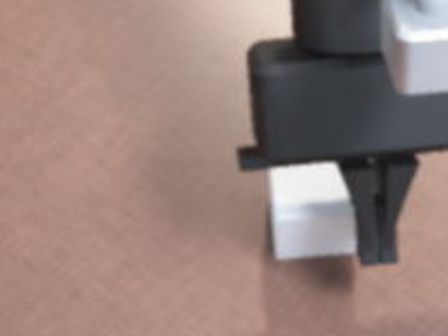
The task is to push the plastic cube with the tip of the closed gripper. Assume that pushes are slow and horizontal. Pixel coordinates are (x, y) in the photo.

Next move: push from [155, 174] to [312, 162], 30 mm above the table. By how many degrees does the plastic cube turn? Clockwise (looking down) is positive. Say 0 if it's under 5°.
41
